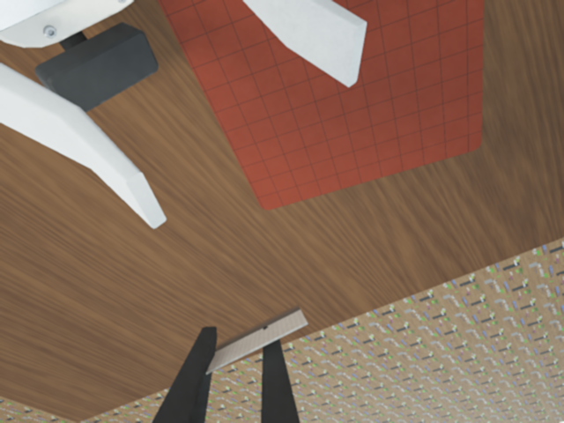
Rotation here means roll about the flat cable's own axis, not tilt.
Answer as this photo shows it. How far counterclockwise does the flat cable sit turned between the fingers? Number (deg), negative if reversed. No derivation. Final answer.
26

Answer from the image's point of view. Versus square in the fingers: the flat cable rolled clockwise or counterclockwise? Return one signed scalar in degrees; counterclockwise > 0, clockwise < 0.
26
